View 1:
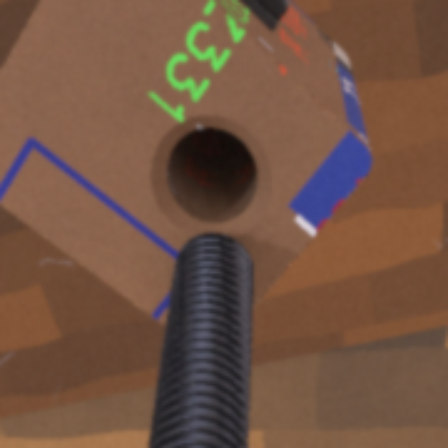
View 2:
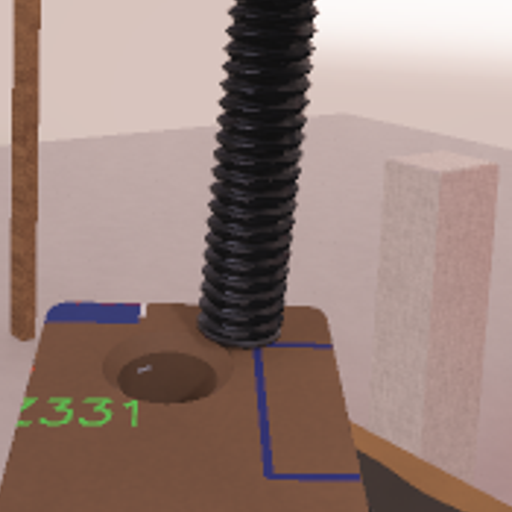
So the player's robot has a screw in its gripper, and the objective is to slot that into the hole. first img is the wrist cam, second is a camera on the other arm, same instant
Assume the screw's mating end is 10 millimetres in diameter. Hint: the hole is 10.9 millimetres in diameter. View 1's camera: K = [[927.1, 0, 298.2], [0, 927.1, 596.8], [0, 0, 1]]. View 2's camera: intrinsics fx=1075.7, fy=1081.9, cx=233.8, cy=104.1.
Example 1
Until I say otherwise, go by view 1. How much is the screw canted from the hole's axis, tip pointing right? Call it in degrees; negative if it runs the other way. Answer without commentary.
-2

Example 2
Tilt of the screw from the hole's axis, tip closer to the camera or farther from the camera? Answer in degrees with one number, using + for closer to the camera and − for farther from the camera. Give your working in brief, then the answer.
If it were straight, the screw would be seen about 22° from end-on
It's seen about 27° from end-on
Its tail end leans 27 - 22 = 5° farther from the camera, so its tip points closer to the camera
Answer: 5

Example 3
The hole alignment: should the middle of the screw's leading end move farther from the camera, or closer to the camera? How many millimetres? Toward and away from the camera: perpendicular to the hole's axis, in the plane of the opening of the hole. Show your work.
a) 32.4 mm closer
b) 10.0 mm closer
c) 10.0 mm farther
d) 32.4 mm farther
View 1: tip at [214, 268], hole at [211, 181]
View 2: tip at [238, 330], hole at [168, 365]
Let g be the gap along the axis, d the offset away from view 1's camera, and s the offset to the right in view 1
s ≈ 2.2 mm
In view 1 it looks 9.6 mm out along the axis: 0.3 g + 0.95 d - 0.03 s = 9.6
In view 2 it looks 3.9 mm out along the axis: 0.85 g + 0.23 d + 0.48 s = 3.9
Solving: g = 0.6 mm, d = 10.0 mm
Answer: b

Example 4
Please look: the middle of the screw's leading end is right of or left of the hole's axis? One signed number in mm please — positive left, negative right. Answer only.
-2.2
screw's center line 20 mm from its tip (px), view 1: [206, 355]
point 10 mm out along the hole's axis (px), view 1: [205, 209]
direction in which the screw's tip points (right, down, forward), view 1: [-0.02, -0.72, 0.69]
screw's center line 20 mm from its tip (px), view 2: [257, 163]
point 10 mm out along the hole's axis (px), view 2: [169, 282]
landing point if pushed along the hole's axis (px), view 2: [238, 335]
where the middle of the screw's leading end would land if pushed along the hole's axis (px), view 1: [215, 266]
